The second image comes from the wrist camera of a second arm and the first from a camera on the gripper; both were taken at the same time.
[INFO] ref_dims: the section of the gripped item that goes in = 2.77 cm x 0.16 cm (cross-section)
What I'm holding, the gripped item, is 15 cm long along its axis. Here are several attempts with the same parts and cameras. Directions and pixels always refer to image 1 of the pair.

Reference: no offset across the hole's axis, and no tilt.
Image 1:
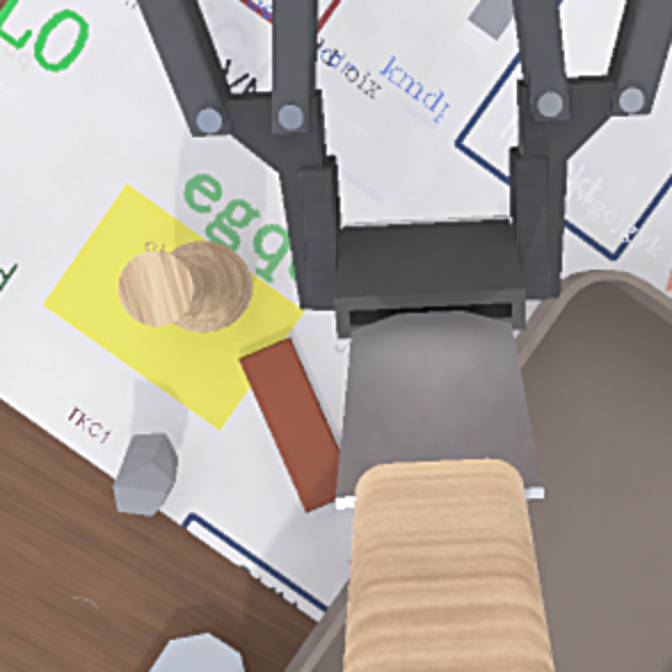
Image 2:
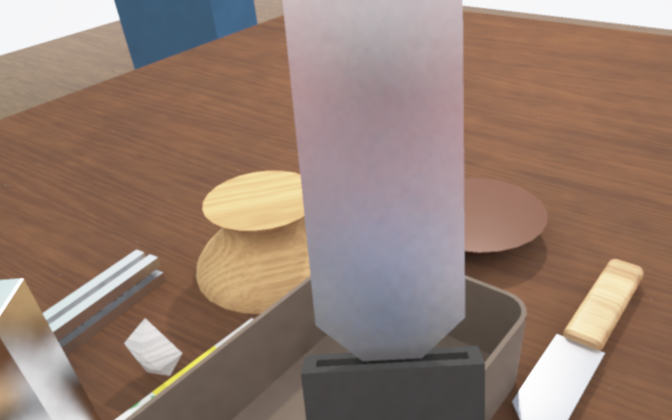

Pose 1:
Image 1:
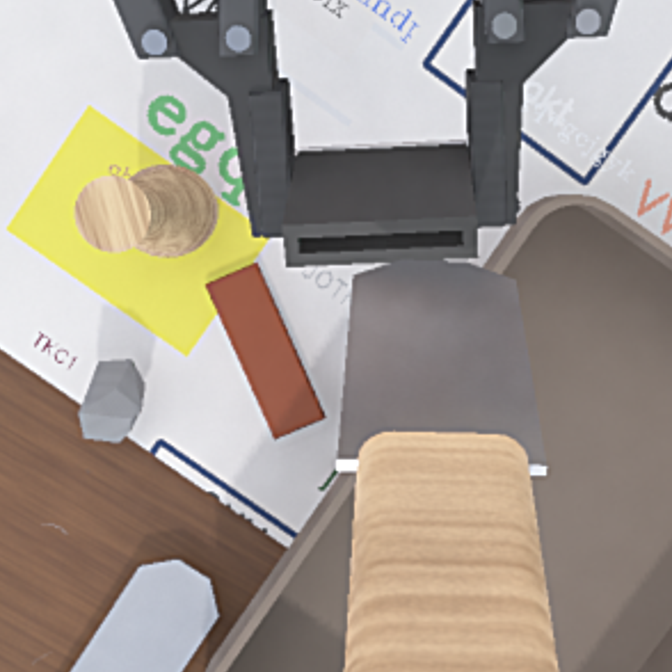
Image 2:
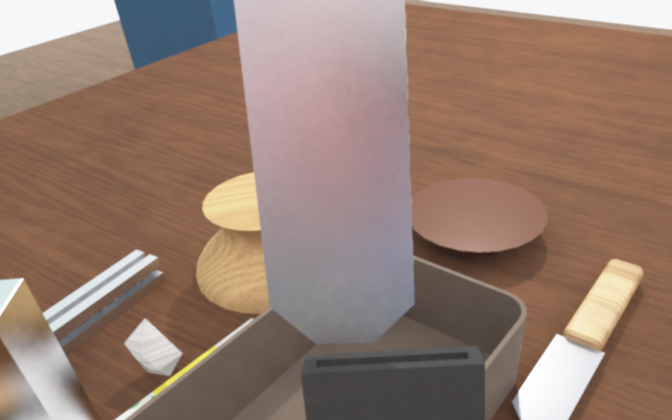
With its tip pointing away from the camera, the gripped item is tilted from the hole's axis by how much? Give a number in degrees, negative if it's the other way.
-1
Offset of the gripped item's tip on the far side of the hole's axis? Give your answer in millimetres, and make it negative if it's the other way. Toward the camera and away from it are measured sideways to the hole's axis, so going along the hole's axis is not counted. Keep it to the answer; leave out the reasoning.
+3.0
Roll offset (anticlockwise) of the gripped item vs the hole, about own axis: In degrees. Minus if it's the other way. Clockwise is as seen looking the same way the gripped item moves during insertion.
-5
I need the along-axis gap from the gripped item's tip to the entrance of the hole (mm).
2.5 mm

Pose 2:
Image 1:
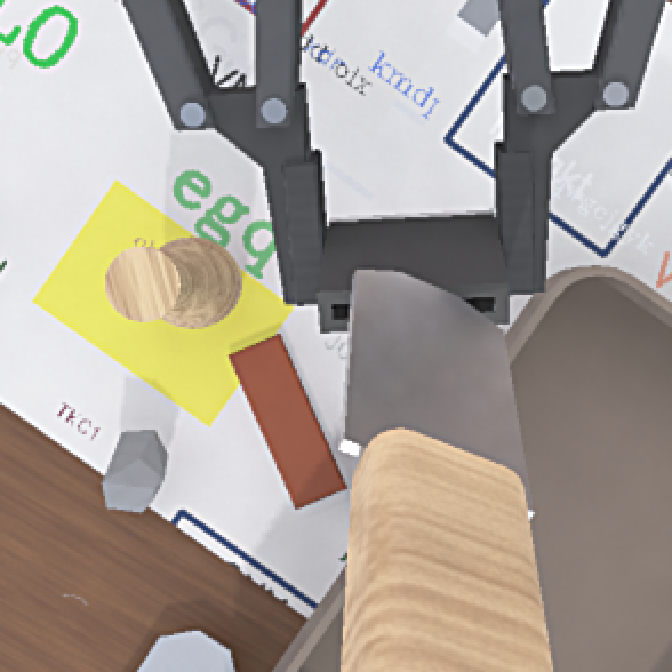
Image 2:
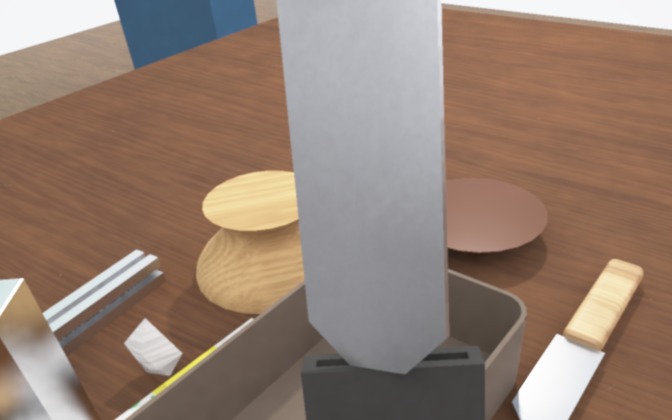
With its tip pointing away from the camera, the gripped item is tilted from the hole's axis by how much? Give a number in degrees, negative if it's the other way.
-2
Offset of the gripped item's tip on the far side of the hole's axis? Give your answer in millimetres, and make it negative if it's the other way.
-4.3
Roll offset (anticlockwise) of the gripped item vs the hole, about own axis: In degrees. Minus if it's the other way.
-27
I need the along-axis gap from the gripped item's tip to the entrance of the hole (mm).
0.3 mm

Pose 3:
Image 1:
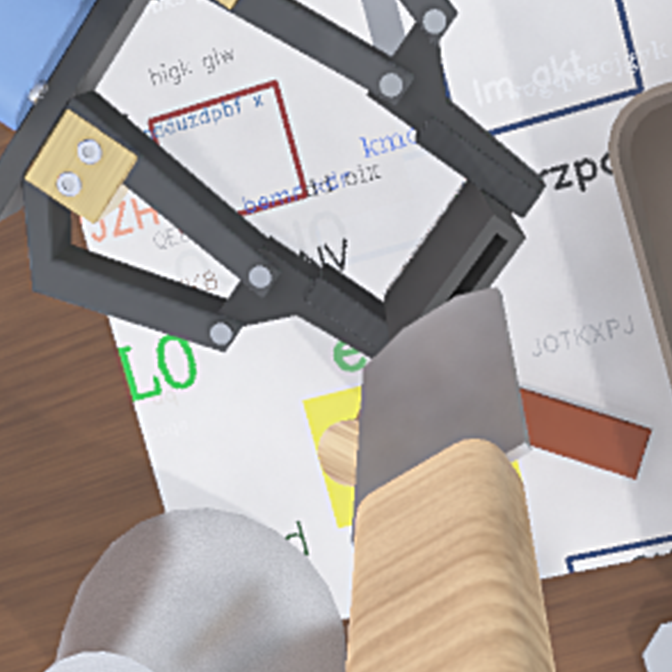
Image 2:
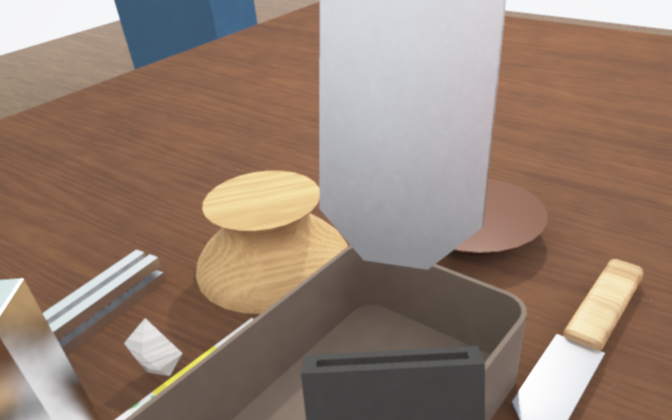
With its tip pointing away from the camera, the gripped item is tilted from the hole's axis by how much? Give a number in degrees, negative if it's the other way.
-3
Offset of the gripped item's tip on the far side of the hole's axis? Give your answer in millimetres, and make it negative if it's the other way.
-4.8
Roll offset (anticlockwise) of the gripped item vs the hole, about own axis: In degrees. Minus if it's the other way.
-21
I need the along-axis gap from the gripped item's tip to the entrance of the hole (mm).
21.1 mm
